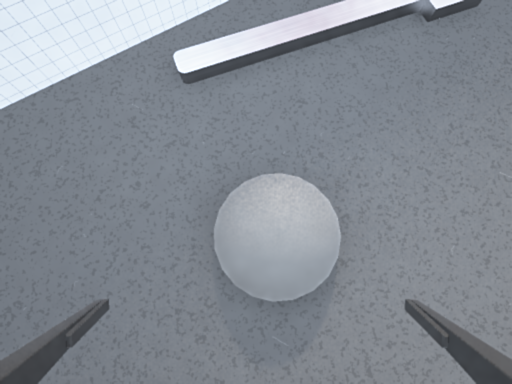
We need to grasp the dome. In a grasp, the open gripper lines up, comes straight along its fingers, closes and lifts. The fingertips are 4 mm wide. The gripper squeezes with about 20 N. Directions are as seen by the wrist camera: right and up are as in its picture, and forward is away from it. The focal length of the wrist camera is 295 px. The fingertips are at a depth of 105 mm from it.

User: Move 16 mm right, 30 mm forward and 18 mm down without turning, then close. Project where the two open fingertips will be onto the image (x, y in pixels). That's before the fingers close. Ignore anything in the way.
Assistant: [177, 318] and [406, 318]

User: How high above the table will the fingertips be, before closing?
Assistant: 4 mm

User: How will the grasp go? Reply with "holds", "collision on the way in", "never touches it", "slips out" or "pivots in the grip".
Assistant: never touches it
